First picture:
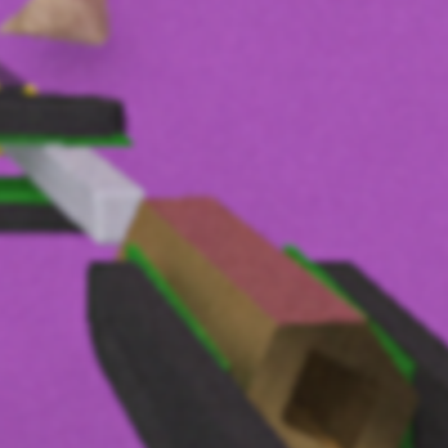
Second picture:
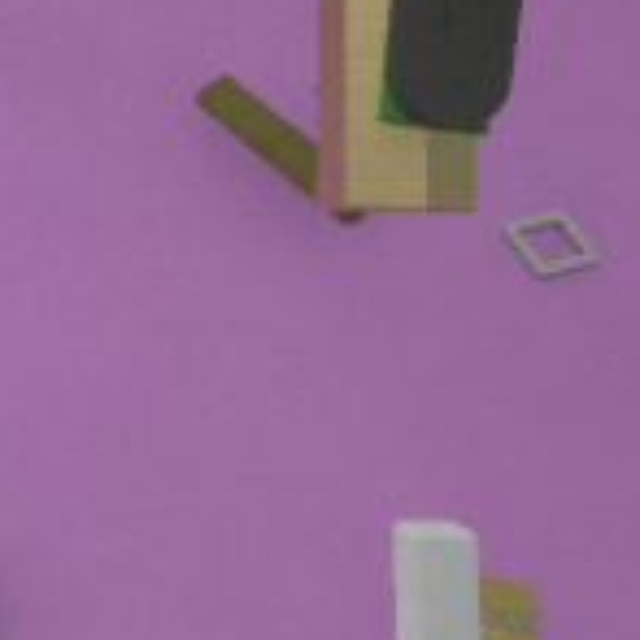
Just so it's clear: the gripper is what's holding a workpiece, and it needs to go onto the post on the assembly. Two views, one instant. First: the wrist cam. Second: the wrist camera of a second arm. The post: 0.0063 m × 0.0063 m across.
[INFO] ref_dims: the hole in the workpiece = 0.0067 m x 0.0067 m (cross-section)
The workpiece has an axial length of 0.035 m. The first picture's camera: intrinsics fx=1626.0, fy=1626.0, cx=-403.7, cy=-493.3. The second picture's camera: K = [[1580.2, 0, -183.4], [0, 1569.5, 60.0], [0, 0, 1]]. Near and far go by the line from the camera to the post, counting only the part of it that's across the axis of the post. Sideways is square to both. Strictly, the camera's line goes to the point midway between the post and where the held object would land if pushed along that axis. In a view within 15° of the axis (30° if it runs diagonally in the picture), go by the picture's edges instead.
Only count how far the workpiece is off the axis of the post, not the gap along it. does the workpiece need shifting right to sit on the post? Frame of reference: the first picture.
yes

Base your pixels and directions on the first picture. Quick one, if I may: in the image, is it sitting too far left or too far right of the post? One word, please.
left

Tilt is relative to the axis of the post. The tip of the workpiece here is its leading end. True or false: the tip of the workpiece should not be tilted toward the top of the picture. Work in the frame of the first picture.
True

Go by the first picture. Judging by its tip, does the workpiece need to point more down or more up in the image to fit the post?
down

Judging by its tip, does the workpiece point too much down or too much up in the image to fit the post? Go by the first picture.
up

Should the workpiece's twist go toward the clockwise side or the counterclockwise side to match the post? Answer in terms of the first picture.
counterclockwise

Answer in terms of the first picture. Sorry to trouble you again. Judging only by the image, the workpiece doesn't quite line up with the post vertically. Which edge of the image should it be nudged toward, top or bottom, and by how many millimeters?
Bottom, 4.2 mm
